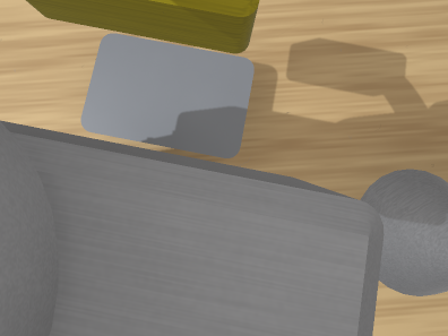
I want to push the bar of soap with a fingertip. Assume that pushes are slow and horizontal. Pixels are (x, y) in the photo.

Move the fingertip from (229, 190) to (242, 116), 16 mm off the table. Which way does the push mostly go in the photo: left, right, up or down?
up

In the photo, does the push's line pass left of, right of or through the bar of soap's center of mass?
Right of it

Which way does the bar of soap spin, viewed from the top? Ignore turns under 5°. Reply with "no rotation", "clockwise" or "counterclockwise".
counterclockwise
